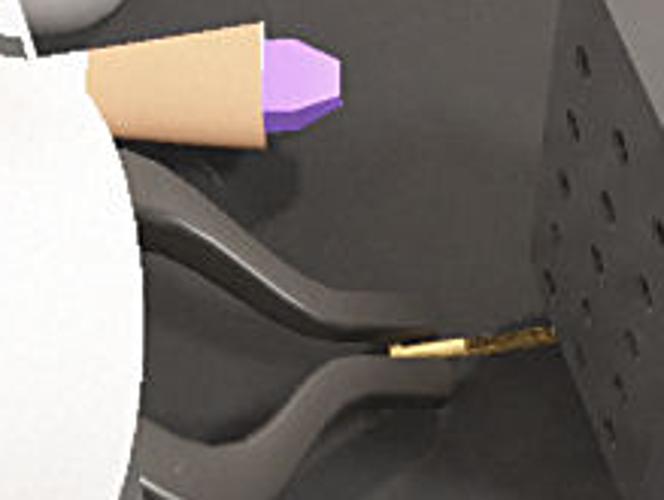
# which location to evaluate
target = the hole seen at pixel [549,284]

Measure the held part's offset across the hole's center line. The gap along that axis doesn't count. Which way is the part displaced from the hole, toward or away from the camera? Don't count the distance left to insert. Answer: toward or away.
away
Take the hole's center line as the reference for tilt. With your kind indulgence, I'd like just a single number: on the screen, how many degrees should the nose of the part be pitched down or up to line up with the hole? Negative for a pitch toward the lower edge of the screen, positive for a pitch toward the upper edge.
+7.4°
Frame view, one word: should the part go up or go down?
up
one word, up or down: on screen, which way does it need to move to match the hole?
up
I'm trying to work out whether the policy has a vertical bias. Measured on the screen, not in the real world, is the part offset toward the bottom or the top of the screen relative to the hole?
Bottom
